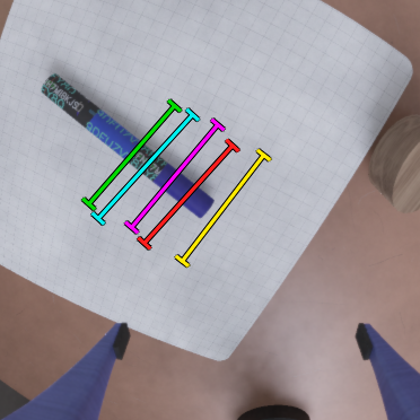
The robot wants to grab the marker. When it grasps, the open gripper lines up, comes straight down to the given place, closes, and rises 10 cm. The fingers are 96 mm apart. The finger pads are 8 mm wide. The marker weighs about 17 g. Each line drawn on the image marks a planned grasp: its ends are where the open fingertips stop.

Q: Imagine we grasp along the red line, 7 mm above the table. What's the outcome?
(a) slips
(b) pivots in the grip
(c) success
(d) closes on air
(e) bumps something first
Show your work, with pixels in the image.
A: Open fingertips: (144, 243) and (232, 145)
Way in: clear.
The fingers overlap it by 9 mm from their tips.
Width at the pads: 15 mm
Once gripped, the pads press on it head-on.
Weight: about 17 g
Center of mass: (125, 144), 53 mm horizontally from the middle of where it's gripped
The pads can hold that.
Answer: c
